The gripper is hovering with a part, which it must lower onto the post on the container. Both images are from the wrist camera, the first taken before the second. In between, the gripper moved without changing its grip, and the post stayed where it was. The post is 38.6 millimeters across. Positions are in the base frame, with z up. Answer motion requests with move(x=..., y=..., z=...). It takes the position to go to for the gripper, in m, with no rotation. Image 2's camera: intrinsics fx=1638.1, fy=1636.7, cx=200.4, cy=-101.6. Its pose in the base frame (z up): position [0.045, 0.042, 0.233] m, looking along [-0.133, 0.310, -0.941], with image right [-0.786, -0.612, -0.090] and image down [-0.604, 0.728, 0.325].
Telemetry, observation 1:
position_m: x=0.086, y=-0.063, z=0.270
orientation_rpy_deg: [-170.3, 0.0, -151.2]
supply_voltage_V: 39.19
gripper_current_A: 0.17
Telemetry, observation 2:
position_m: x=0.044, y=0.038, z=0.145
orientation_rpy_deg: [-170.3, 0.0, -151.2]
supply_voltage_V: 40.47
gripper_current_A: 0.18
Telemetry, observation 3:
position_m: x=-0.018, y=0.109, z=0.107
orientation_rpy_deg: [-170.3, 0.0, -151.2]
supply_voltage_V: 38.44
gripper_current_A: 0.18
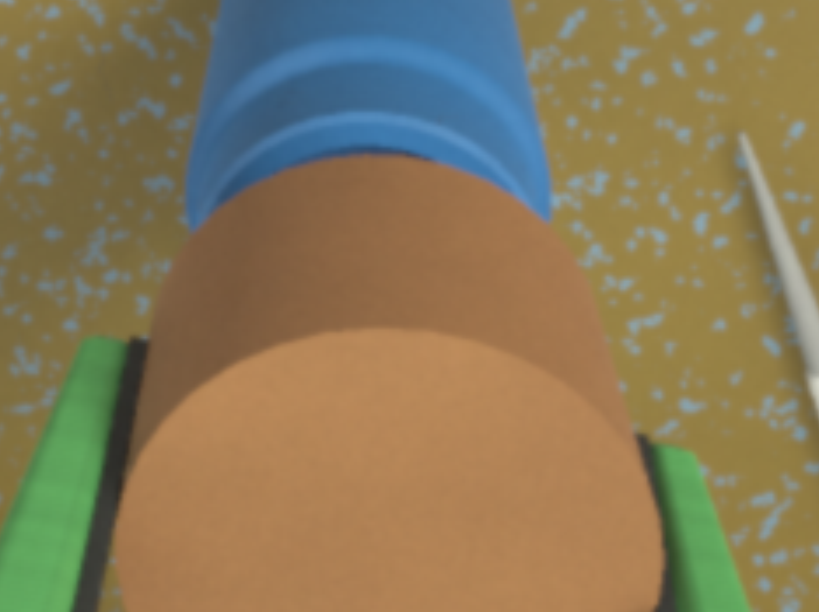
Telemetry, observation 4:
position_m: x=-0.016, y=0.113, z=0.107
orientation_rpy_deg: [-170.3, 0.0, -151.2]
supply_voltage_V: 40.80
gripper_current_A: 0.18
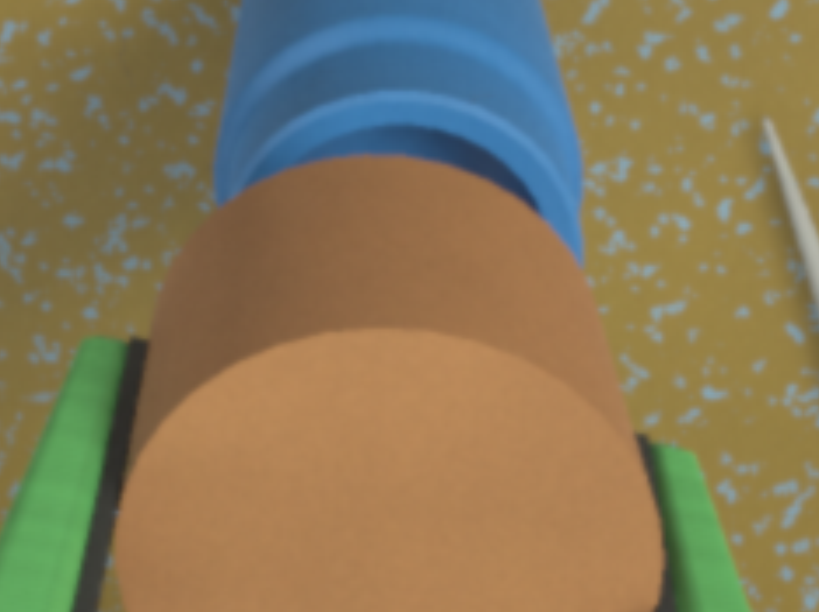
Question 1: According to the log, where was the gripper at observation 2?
x=0.044, y=0.038, z=0.145
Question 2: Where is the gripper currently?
x=-0.016, y=0.113, z=0.107
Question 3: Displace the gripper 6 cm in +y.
move(x=-0.016, y=0.173, z=0.107)
